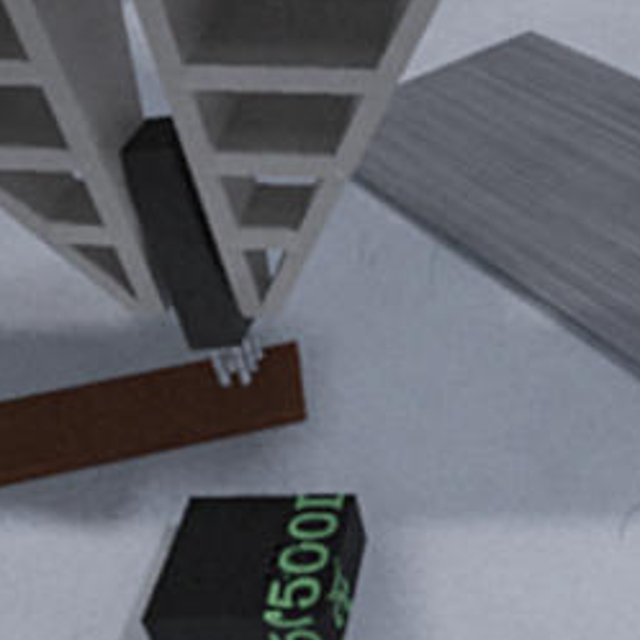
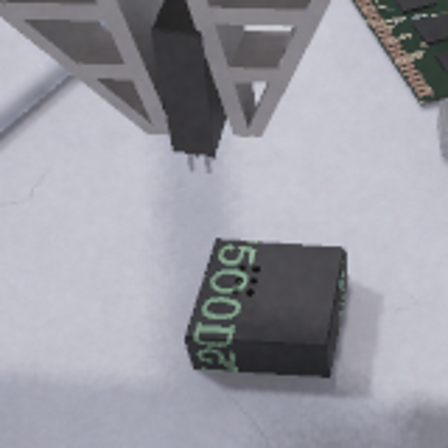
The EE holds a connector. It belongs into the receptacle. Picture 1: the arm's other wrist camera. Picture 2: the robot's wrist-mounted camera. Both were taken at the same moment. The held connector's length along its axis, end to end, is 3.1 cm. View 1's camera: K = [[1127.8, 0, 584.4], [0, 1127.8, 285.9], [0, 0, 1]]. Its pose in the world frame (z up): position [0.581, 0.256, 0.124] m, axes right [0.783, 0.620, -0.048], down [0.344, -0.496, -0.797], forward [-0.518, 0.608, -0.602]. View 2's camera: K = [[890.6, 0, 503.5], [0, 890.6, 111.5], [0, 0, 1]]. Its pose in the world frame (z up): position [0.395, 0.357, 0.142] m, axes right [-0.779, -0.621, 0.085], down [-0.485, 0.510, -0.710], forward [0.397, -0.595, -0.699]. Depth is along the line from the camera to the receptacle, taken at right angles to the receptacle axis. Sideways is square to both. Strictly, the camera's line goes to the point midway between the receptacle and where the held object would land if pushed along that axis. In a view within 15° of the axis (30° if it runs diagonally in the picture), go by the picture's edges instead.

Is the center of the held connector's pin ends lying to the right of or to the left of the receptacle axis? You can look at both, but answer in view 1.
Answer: Right

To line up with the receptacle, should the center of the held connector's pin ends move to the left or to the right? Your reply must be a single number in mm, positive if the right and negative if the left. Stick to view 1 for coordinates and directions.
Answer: -2.4

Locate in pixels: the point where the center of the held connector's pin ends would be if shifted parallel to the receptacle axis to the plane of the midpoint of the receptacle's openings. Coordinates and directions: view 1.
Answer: (299, 555)

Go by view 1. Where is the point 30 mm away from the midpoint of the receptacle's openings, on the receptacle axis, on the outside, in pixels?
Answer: (229, 399)

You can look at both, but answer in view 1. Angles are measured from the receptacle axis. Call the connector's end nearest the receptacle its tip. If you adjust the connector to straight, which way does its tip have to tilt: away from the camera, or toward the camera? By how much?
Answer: Away from the camera, 6 degrees

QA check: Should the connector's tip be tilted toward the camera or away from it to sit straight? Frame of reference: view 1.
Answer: The tip should be tilted 6° away from the camera.

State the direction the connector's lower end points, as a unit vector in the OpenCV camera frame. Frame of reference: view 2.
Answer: [-0.17, 0.64, 0.75]

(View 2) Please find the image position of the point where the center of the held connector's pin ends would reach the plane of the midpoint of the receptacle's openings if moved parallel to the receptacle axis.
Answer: (232, 283)

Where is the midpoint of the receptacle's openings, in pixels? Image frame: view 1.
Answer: (281, 560)

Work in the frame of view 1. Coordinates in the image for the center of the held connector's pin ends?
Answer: (242, 369)

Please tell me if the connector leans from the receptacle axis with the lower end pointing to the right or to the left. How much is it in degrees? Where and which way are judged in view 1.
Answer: 2 degrees right

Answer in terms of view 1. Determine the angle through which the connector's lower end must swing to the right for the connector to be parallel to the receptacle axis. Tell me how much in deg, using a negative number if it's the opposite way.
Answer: -2

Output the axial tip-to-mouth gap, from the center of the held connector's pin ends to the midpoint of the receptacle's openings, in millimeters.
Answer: 34.0

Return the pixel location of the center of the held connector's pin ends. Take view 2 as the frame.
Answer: (204, 157)

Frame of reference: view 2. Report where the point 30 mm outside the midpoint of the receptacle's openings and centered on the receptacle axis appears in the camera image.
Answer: (224, 171)

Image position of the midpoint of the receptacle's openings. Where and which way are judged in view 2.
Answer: (246, 280)

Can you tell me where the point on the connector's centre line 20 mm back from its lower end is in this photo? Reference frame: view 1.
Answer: (189, 224)

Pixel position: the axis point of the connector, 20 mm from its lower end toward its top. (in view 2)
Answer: (192, 69)

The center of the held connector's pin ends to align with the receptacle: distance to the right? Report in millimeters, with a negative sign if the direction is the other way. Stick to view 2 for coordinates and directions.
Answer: 2.4

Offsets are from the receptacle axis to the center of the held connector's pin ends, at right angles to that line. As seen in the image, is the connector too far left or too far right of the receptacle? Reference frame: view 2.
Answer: Too far left
